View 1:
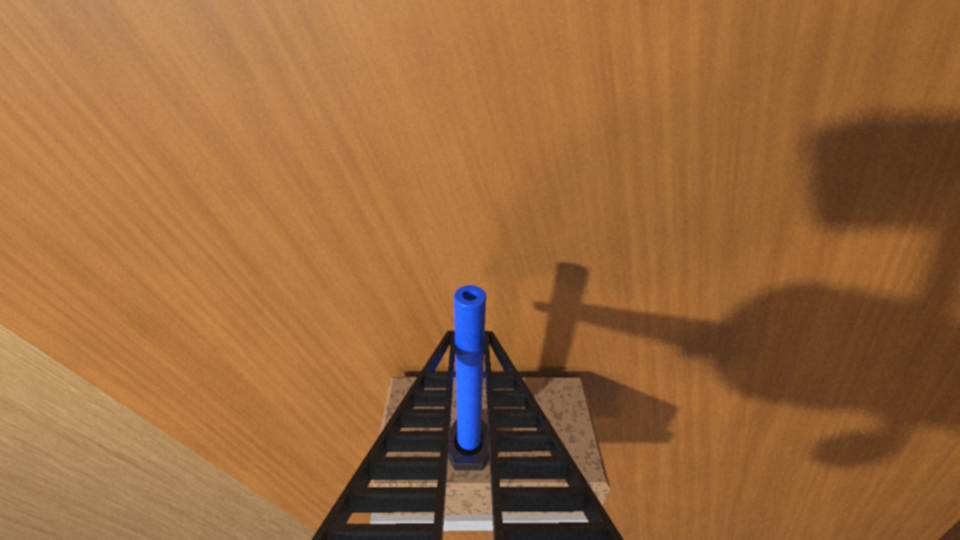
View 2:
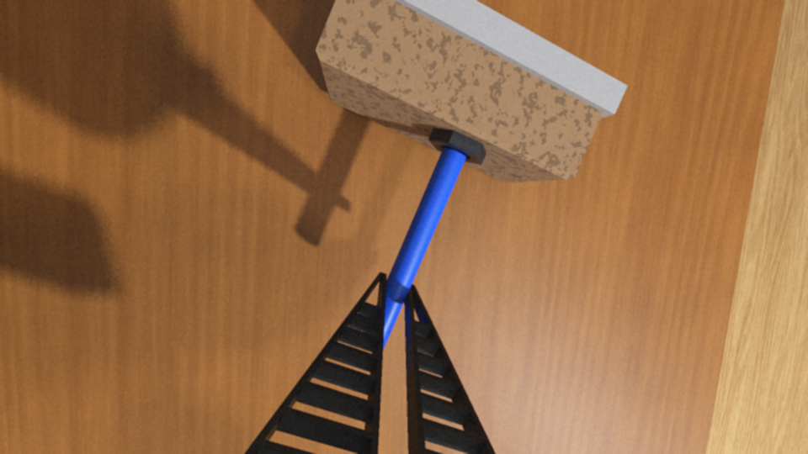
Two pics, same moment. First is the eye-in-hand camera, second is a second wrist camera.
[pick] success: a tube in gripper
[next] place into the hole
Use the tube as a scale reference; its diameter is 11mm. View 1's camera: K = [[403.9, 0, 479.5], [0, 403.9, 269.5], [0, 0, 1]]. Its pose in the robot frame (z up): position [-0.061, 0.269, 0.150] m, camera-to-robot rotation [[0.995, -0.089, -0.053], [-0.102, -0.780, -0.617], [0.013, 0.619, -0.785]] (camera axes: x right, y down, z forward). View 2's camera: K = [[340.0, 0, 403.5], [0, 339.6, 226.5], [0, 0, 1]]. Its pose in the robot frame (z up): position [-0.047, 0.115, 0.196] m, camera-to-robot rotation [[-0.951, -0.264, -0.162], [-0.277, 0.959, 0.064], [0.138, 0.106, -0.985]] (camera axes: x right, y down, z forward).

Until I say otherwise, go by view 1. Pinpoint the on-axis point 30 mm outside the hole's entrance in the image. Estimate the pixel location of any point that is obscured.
[469, 404]
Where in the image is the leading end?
[469, 438]
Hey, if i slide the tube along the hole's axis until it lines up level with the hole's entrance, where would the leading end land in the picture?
[469, 438]
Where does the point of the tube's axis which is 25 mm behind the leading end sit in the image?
[469, 408]
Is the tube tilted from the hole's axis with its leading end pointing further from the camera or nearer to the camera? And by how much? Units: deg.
0°
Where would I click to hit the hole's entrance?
[469, 440]
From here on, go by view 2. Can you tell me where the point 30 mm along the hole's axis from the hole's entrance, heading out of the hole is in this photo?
[428, 215]
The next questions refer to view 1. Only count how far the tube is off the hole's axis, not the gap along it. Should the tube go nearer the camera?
Yes
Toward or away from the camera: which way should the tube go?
Toward the camera
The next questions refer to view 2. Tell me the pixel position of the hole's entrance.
[455, 152]
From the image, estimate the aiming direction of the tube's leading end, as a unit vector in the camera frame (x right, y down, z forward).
[0.39, -0.92, -0.04]
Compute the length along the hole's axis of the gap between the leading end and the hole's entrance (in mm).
0
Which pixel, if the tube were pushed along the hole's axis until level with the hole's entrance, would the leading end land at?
[454, 153]
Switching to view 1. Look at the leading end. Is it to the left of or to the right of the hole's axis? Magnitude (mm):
0 mm
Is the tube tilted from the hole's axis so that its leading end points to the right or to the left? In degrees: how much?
0°
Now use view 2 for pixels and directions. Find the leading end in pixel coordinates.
[454, 153]
